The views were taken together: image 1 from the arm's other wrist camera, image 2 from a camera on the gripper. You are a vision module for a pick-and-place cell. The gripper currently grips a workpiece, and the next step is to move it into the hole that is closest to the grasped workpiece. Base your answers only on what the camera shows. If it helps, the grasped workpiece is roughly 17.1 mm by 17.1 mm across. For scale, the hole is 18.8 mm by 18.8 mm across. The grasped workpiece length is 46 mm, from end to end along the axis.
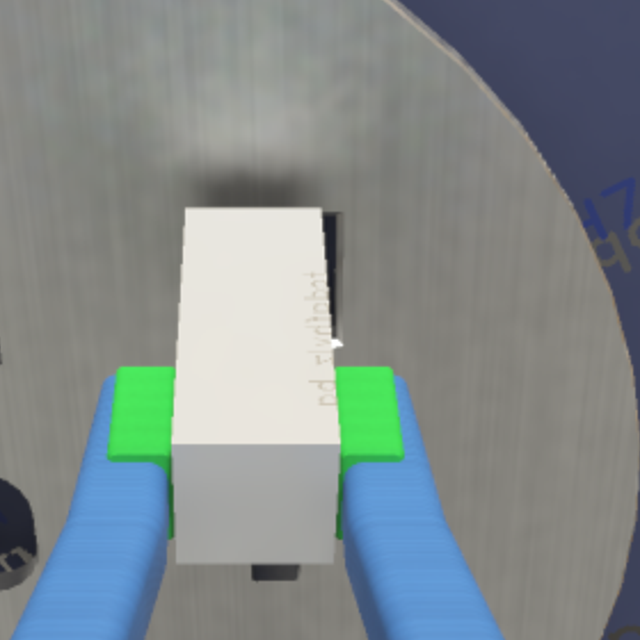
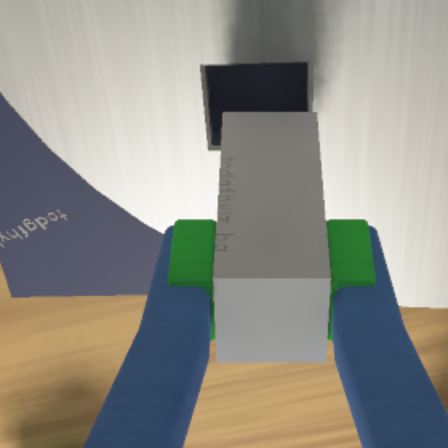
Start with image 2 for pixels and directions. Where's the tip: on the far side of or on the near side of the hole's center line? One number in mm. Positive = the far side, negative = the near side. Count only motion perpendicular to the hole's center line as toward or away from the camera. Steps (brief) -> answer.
Image 2: tip at (269, 152), hole at (258, 108)
Image 1: tip at (252, 265), hole at (268, 283)
Let g be the gap along the axis, d the offset away from image 2's camera, and s the offset to the right in image 2
s ≈ 2.2 mm
In image 2 it looks 8.0 mm out along the axis: 0.61 g + 0.79 d - 0.01 s = 8.0
In image 1 it looks -2.4 mm out along the axis: 0.45 g - 0.89 d - 0.05 s = -2.4
Solving: g = 5.9 mm, d = 5.6 mm
=> 5.6
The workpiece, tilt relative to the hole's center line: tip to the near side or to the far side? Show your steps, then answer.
Tip at (269, 152)
30 mm back along its center line: (270, 253)
If it were straight, that would be at (270, 270)
The difference has a component of 15.7 px to the near side
At about 4.18 px/mm, that's 15.7 / 4.18 = 3.8 mm
Its tail end leans asin(3.8 / 30) = 7° that way, so its tip points to the far side
=> Far side
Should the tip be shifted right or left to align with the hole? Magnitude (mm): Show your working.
Tip at (269, 152), hole at (258, 108)
Gap along the axis ≈ 6.0 mm
Pushed straight in, it lands at (269, 131)
Its miss has a component of 11.5 px right
Scale that way ≈ 5.31 px/mm
Offset = 11.5 / 5.31 = 2.2 mm
=> Left, 2.2 mm
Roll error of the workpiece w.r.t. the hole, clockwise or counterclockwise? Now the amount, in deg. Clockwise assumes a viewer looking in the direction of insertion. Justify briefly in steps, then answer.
Across its tip, its midline runs from (224, 152) to (315, 152)
Matched to the hole, that would run from (224, 153) to (315, 150)
So it's rolled about 2° clockwise
=> Clockwise, 2°
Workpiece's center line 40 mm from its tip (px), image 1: (255, 466)
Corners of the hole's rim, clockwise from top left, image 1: (195, 221), (337, 217), (337, 341), (202, 345)
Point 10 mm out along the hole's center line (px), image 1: (269, 317)
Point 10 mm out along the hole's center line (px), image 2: (258, 142)
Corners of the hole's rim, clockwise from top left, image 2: (204, 67), (308, 65), (308, 146), (211, 148)
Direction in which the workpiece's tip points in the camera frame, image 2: [0.00, -0.63, 0.78]
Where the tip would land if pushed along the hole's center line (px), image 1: (252, 245)
